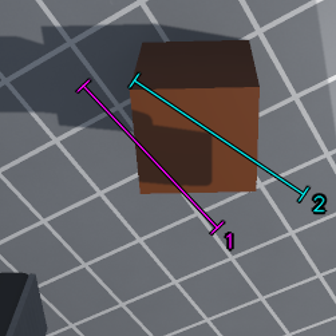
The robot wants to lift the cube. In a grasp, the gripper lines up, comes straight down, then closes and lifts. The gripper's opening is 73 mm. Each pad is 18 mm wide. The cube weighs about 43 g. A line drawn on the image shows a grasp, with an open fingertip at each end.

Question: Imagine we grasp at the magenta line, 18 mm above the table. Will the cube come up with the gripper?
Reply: No.
